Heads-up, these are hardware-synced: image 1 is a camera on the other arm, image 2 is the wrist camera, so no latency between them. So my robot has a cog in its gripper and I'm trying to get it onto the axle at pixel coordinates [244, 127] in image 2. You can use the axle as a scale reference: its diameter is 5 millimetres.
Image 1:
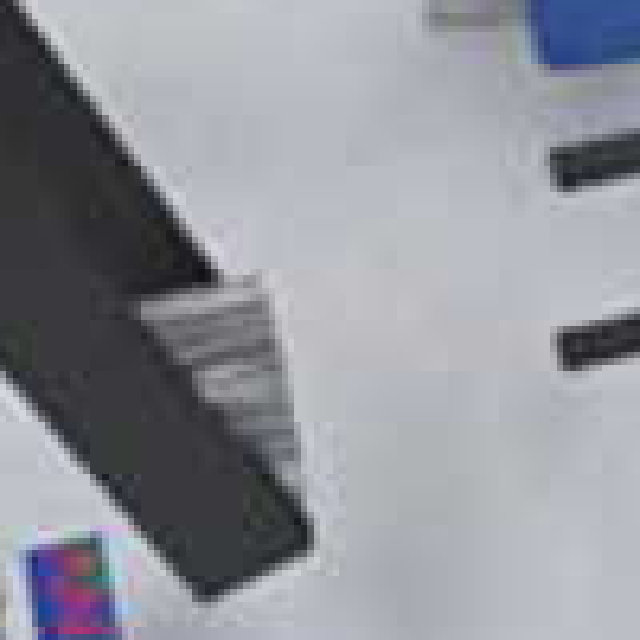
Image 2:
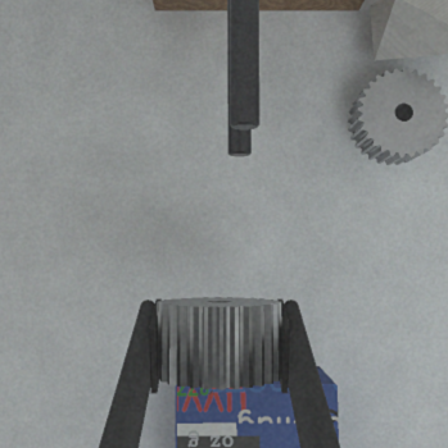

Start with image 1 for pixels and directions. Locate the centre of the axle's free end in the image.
[552, 171]

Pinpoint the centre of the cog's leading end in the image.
[283, 388]

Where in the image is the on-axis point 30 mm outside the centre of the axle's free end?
[274, 232]

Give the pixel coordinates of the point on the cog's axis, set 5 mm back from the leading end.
[238, 399]

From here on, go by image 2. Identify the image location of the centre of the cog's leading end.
[219, 301]

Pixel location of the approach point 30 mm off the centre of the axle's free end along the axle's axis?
[245, 309]

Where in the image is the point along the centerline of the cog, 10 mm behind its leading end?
[219, 350]

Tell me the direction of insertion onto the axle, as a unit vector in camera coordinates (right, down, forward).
[0.00, -0.99, 0.11]

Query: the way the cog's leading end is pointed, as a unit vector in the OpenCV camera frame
[0.00, -1.00, 0.09]

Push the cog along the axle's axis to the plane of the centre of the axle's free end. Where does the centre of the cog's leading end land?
[219, 155]

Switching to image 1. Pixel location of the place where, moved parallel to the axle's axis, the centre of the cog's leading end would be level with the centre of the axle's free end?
[548, 327]

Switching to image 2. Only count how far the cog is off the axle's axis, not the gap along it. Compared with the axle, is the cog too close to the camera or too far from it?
Too far

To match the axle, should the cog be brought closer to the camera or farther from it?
Closer

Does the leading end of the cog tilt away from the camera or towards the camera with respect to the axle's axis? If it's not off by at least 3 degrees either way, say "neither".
neither

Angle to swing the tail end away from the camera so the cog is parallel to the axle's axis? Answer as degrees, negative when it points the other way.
-0.8
